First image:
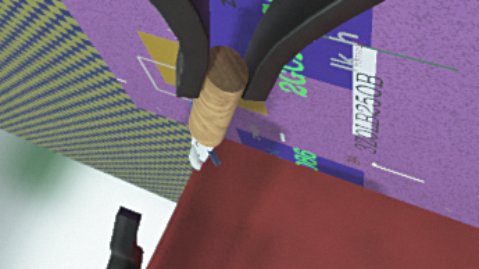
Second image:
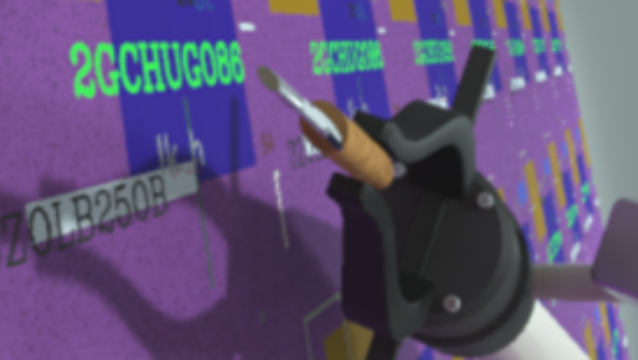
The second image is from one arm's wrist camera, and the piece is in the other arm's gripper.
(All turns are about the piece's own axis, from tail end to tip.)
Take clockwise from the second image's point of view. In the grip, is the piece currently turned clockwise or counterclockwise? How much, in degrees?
29° clockwise

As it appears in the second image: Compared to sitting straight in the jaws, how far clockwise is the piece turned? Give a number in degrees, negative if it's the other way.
29
